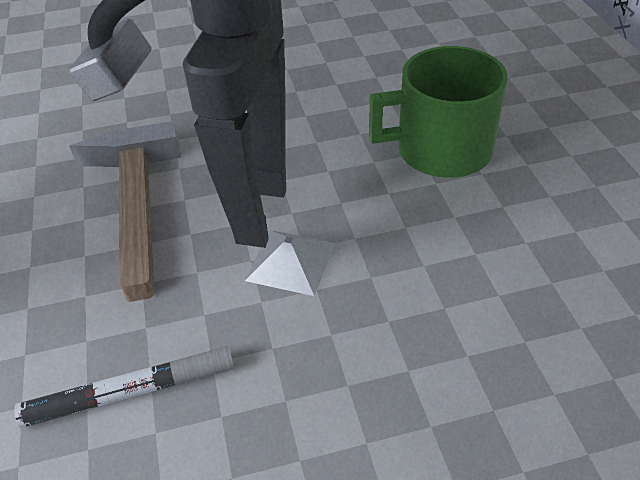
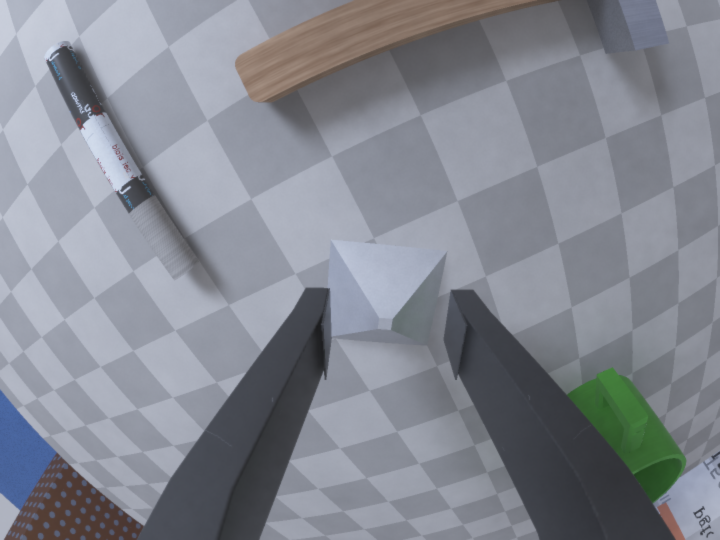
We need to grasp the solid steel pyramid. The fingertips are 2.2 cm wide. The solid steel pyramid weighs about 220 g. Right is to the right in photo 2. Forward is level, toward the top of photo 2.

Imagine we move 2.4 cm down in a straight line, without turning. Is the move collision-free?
Yes.
